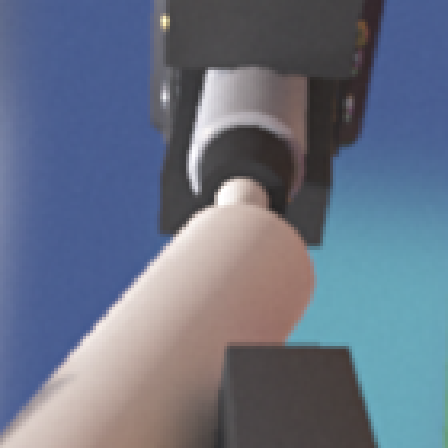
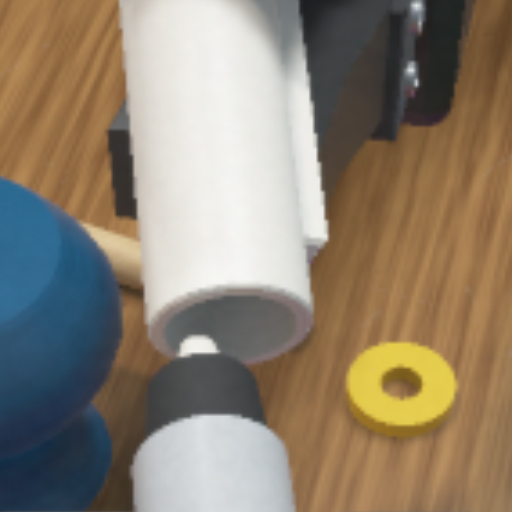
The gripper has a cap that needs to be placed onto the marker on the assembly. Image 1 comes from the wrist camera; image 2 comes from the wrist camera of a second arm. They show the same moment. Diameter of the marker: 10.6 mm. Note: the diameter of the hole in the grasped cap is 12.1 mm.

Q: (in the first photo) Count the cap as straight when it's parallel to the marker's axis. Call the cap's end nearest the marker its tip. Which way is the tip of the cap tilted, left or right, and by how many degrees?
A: Right, 17 degrees
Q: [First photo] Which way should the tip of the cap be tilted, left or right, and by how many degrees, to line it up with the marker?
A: Left, 17 degrees
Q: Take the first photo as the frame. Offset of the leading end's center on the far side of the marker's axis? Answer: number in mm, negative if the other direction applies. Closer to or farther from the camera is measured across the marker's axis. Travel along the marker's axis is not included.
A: 3.2
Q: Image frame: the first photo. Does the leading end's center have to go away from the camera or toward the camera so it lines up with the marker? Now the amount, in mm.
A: Toward, 3.2 mm
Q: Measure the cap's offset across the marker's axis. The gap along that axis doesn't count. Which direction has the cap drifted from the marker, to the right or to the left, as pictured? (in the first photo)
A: It has drifted to the right.
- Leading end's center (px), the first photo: (245,270)
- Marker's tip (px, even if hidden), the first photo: (239,225)
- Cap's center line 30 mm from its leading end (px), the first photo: (119,435)
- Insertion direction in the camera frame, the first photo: [0.15, -0.66, 0.74]
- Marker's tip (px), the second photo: (197,349)
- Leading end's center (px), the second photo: (231,330)
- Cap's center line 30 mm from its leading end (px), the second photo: (201,43)
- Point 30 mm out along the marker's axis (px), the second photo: (174,130)
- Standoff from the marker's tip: 3.2 mm
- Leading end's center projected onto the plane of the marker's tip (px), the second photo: (234,356)
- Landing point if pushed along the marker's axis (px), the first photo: (247,254)
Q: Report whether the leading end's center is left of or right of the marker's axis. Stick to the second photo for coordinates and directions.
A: Right
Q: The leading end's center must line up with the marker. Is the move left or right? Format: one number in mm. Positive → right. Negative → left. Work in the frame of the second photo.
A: -3.1
